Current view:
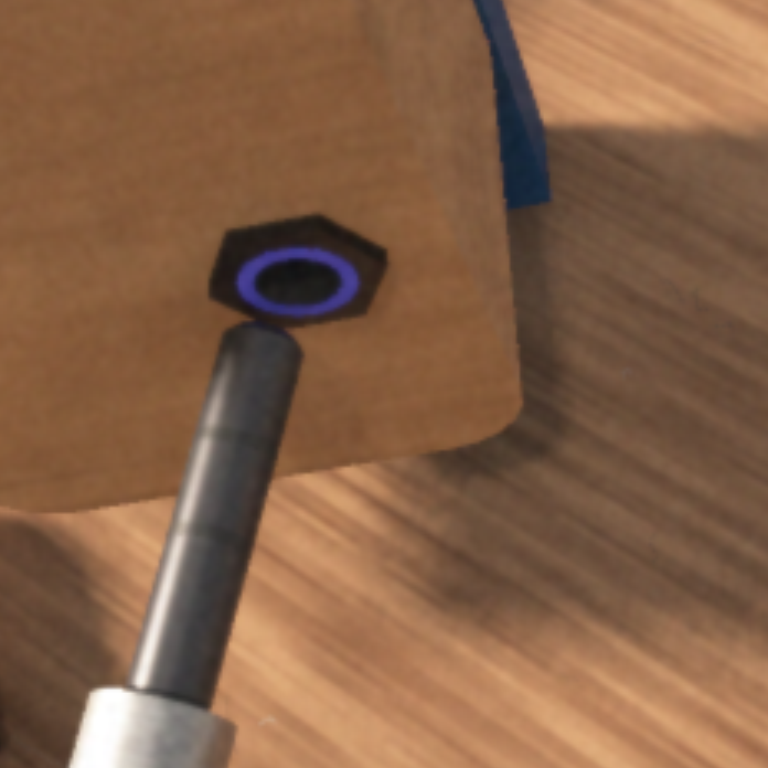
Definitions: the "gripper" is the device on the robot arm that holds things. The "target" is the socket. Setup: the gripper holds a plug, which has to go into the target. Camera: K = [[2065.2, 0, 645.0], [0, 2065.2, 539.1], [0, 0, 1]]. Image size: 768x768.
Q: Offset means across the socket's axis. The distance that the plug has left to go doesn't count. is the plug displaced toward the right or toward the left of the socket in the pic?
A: toward the left
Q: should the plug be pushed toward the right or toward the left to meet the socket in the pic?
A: toward the right
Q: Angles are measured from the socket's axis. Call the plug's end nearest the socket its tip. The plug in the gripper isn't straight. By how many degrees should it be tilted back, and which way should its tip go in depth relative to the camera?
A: 11°, tip away from the camera
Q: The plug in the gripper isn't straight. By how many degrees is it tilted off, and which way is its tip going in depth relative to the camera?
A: 11°, tip toward the camera
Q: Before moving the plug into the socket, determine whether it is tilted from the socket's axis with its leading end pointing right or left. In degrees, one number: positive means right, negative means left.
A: 16
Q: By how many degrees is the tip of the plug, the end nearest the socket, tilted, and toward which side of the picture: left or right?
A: 16° to the right
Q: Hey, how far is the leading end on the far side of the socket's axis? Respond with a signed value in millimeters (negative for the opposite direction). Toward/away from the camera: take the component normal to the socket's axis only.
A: 4.1
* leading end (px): (266, 333)
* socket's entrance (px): (298, 282)
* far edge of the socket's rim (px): (298, 306)
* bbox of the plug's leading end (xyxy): [238, 320, 294, 345]
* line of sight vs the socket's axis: 57°
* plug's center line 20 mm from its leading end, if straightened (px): (273, 569)
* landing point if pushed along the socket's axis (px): (265, 312)
